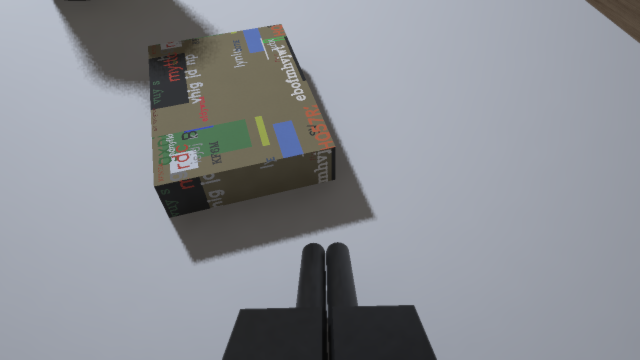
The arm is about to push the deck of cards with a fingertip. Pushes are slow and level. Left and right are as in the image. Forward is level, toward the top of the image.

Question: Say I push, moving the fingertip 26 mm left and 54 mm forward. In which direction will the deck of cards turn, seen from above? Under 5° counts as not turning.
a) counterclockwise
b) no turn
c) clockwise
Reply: b
